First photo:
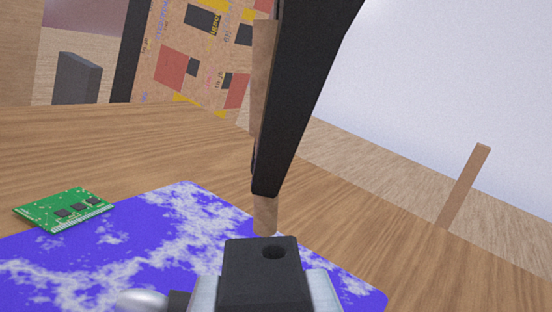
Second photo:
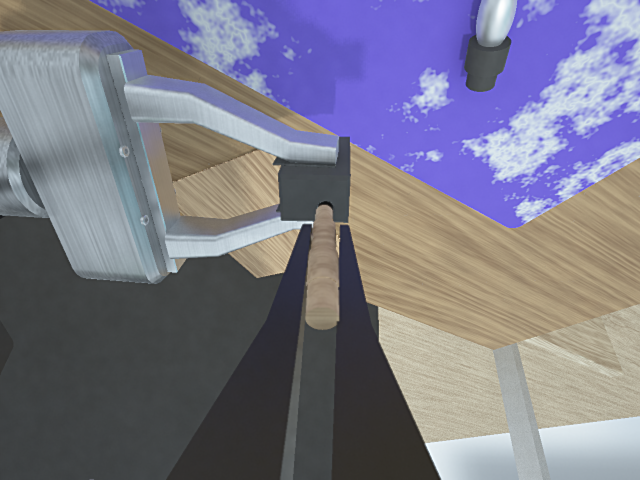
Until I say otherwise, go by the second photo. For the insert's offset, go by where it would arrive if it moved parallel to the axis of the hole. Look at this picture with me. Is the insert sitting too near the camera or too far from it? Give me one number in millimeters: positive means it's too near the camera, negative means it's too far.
+2.4 mm

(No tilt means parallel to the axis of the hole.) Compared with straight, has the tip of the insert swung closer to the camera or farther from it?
closer

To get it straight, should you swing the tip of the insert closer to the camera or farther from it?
farther

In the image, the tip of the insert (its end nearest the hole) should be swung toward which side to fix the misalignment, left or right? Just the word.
right

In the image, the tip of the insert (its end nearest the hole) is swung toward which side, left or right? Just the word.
left
